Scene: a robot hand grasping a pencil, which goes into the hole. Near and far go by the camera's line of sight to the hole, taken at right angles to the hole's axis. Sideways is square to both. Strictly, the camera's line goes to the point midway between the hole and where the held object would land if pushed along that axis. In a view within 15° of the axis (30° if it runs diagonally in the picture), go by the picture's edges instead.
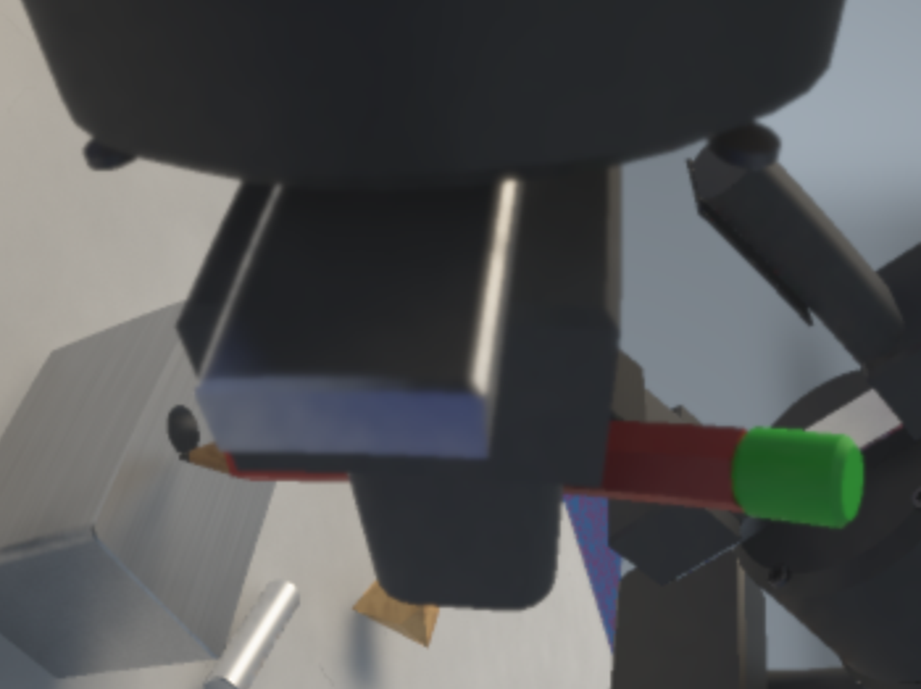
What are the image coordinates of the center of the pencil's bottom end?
[180, 457]
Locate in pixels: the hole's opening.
[183, 430]
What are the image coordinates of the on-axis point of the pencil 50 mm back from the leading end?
[361, 452]
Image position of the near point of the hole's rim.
[168, 434]
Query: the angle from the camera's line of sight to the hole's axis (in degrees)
55°
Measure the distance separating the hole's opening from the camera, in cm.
17.9 cm
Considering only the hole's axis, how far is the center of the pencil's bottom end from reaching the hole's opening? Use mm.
1.3 mm
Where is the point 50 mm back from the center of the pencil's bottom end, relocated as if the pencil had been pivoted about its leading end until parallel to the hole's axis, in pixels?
[425, 403]
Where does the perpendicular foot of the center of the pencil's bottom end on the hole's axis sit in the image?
[188, 429]
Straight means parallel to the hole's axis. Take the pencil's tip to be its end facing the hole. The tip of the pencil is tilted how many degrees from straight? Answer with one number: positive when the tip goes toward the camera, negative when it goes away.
-23°
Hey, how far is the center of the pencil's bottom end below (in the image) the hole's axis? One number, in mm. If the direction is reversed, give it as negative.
4.9
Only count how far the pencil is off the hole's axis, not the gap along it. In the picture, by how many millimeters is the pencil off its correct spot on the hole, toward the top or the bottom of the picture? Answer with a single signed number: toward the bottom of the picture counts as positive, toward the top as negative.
+4.9 mm
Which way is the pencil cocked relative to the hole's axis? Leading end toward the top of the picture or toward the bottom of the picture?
Up
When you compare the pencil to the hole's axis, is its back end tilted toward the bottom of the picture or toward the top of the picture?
Down
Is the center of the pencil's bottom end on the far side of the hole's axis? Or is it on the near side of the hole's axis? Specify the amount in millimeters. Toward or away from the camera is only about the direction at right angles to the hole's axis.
Near side, 4.8 mm
